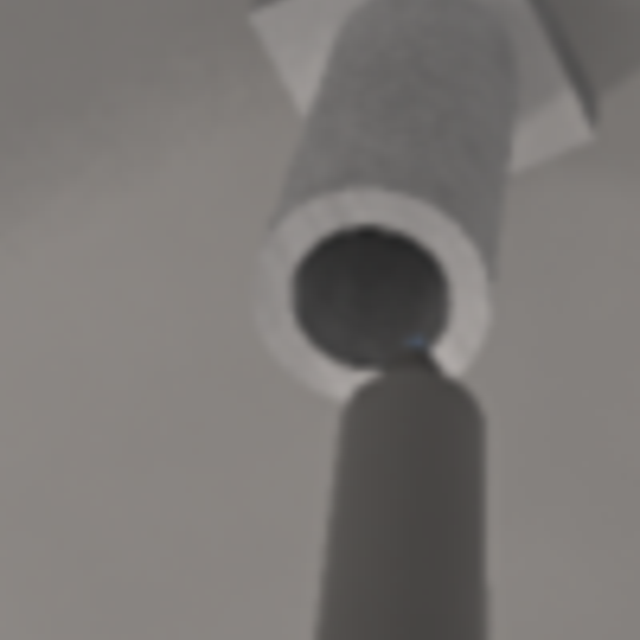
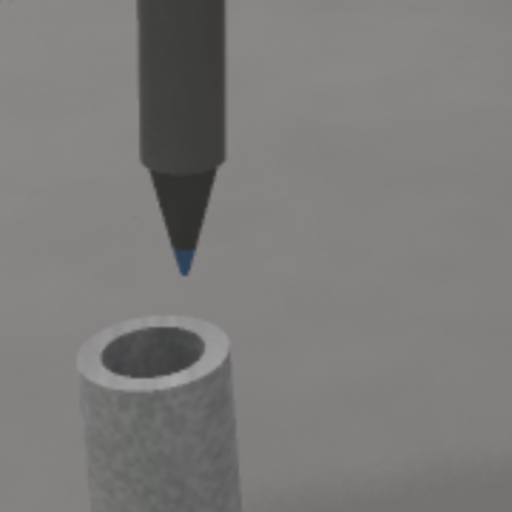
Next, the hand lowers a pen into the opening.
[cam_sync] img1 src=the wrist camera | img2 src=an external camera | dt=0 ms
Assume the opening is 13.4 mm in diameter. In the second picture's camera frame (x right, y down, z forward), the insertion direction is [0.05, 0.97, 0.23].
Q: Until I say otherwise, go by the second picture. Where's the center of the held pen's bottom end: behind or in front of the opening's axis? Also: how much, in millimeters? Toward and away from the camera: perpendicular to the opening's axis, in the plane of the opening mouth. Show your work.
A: The second picture: leading end at [184, 273], opening at [153, 351]
The first picture: leading end at [417, 343], opening at [371, 299]
Let g be the gap along the axis, d the offset away from the second picture's camera, and s the offset to the right in the second picture
s ≈ 4.8 mm
In the second picture it looks 9.1 mm out along the axis: 0.88 g + 0.47 d = 9.1
In the first picture it looks 2.5 mm out along the axis: 0.43 g - 0.68 d - 0.6 s = 2.5
Solving: g = 10.9 mm, d = -1.0 mm
Answer: in front, 1.0 mm
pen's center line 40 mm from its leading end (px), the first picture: [403, 602]
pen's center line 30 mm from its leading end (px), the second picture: [181, 50]
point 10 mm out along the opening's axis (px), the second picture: [147, 280]
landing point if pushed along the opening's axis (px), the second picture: [190, 351]
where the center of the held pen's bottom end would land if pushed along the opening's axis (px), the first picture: [428, 286]
